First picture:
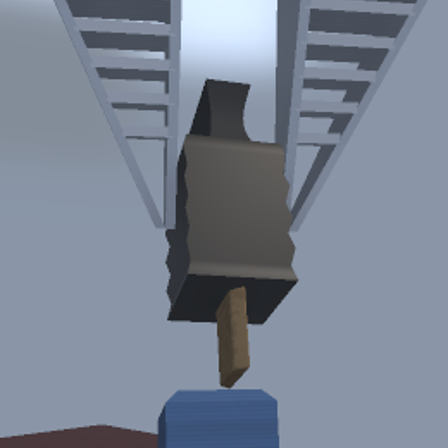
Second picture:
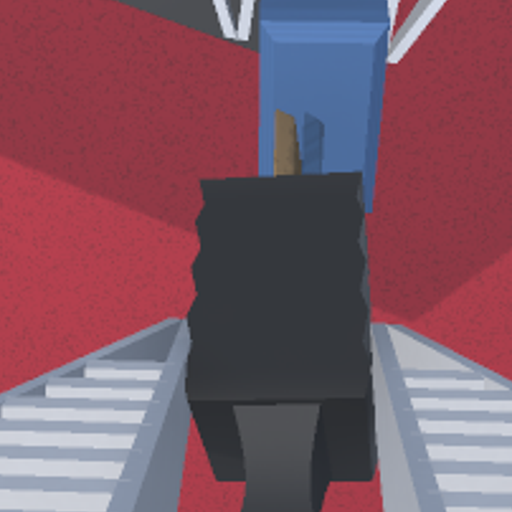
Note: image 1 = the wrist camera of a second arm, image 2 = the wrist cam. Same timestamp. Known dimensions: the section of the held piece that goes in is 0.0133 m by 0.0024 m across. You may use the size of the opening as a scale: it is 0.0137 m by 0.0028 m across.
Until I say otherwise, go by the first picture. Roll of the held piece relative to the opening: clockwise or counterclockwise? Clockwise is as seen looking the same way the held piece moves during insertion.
Counterclockwise
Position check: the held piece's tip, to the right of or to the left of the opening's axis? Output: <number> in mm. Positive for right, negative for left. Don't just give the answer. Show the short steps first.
Leading end at (233, 378), opening at (211, 402)
Gap along the axis ≈ 3.5 mm
Pushed straight in, it lands at (233, 398)
Its miss has a component of 22.1 px right
Scale that way ≈ 5.79 px/mm
Offset = 22.1 / 5.79 = 3.8 mm
So: 3.8
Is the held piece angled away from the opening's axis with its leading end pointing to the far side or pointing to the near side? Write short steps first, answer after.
Leading end at (233, 378)
50 mm back along its center line: (219, 131)
If it were straight, that would be at (222, 108)
The difference has a component of 20.2 px to the far side
At about 2.65 px/mm, that's 20.2 / 2.65 = 7.6 mm
Its rear end leans asin(7.6 / 50) = 9° that way, so its leading end points to the near side
So: Near side
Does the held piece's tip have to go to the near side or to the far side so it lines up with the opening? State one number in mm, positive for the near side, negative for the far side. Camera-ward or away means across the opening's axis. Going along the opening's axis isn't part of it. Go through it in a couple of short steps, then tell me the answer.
The first picture: leading end at (233, 378), opening at (211, 402)
The second picture: leading end at (289, 141), opening at (312, 152)
Let g be the gap along the axis, d the offset away from the first picture's camera, and s the offset to the right in the first picture
s ≈ 3.8 mm
In the first picture it looks 3.9 mm out along the axis: 0.99 g - 0.1 d = 3.9
In the second picture it looks -1.4 mm out along the axis: 0.65 g + 0.75 d - 0.14 s = -1.4
Solving: g = 3.5 mm, d = -4.2 mm
So: -4.2
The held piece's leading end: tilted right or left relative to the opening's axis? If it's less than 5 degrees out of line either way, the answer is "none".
none
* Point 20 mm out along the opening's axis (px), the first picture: (208, 292)
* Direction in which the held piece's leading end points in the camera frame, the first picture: [0.05, 0.94, -0.33]
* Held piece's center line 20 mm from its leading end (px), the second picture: (287, 269)
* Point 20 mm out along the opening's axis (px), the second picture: (315, 259)
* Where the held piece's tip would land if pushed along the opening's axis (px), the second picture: (289, 124)
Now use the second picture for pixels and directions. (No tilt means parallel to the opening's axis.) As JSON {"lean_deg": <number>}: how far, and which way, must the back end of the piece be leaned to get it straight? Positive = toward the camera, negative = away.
{"lean_deg": 9}
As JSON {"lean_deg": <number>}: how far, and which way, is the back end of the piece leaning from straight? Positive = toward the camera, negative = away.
{"lean_deg": -9}
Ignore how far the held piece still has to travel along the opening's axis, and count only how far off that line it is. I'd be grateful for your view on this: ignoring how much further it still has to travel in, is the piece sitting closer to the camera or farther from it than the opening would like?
closer
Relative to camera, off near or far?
Near
